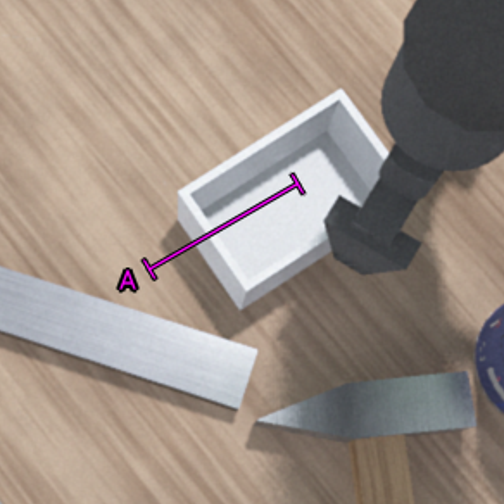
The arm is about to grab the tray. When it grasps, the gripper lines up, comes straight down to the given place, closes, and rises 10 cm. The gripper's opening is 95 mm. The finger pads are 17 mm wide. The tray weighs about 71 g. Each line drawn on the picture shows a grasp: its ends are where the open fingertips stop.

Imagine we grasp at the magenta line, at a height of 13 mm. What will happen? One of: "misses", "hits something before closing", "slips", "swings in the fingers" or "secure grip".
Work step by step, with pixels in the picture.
Open fingertips: [149, 269] and [297, 183]
Way in: clear.
The fingers overlap it by 37 mm from their tips.
Width at the pads: 3 mm
Once gripped, the pads press on it head-on.
Weight: about 71 g
Center of mass: [288, 204], 51 mm horizontally from the middle of where it's gripped
The pads can hold that.
Answer: secure grip
